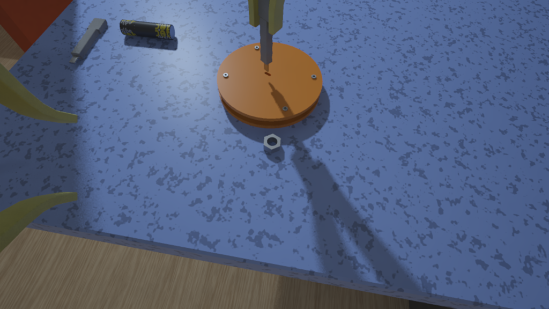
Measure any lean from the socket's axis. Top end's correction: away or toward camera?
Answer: toward
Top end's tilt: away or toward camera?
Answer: away
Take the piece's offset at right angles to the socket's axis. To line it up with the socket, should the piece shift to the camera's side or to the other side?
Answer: the other side
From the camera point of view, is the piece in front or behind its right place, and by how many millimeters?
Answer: In front, 3.4 mm
